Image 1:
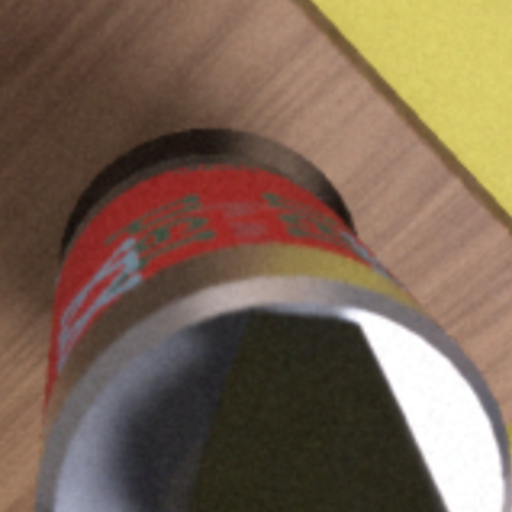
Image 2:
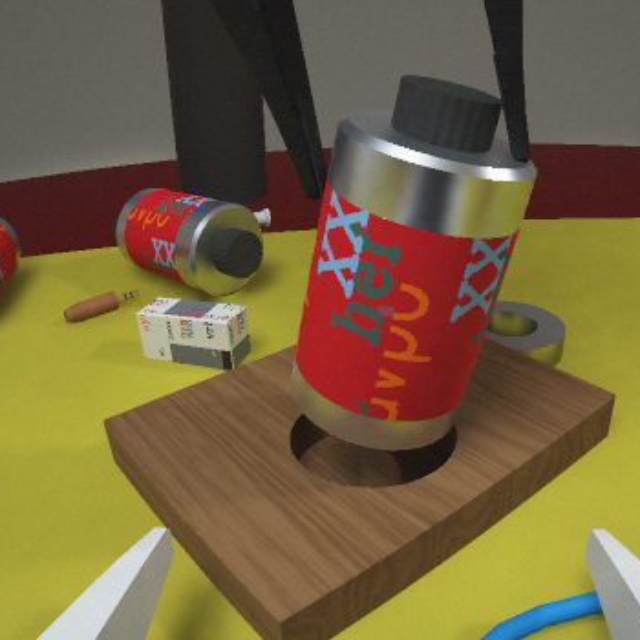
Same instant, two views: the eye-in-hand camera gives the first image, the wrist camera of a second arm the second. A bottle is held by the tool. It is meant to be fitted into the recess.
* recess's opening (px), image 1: [210, 274]
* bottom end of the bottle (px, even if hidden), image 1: [208, 308]
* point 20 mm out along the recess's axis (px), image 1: [215, 333]
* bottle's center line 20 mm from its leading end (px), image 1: [221, 345]
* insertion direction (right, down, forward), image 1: [-0.06, -0.59, 0.81]
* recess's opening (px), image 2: [373, 433]
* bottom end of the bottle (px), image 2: [373, 398]
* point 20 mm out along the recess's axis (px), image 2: [372, 377]
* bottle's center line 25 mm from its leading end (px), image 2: [391, 327]
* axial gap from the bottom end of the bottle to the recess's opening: 12.1 mm
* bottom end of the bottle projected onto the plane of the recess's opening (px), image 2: [373, 432]
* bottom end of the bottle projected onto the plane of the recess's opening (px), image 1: [206, 273]

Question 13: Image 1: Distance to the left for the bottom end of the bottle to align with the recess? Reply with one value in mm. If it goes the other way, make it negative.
-0.7

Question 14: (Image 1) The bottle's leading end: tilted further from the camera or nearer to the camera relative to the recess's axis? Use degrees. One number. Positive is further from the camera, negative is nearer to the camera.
+13
